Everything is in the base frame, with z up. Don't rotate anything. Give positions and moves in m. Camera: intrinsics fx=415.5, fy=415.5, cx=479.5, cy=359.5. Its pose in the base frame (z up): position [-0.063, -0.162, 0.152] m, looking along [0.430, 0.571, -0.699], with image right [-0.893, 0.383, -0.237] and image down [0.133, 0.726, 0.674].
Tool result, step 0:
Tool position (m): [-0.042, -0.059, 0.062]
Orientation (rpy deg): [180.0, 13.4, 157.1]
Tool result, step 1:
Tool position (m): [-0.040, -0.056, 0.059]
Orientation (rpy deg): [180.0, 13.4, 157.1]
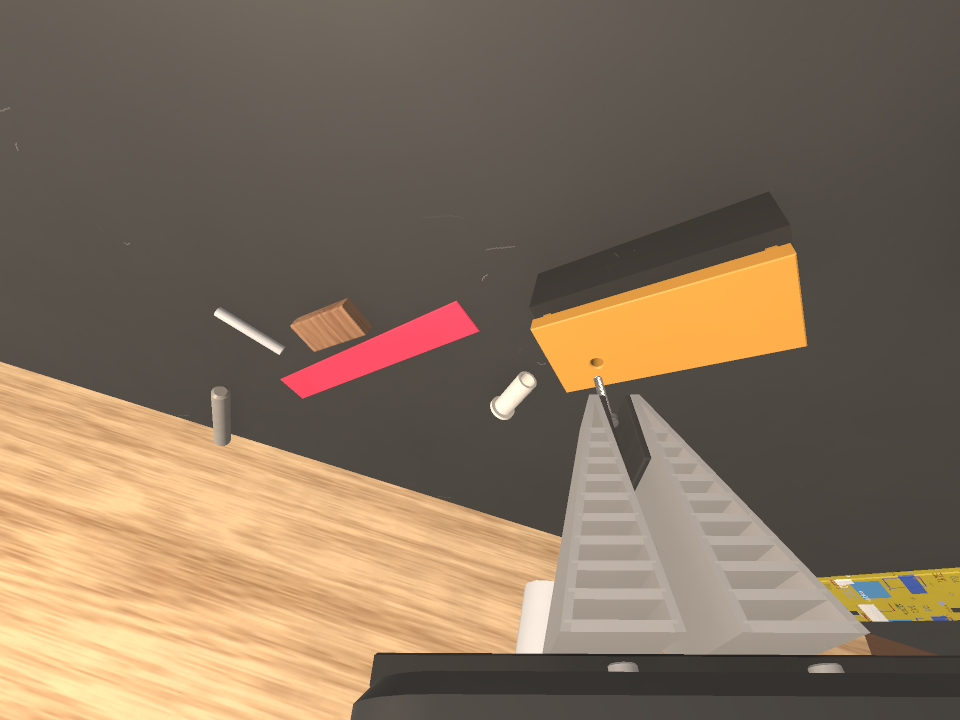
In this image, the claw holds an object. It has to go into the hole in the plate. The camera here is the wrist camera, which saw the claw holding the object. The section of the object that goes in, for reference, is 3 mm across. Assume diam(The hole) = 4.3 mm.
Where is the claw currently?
[-0.040, -0.056, 0.059]

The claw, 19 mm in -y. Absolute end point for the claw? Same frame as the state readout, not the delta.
[-0.040, -0.075, 0.059]

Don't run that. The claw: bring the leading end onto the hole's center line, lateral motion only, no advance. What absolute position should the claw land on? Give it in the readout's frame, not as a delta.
[-0.040, -0.057, 0.059]
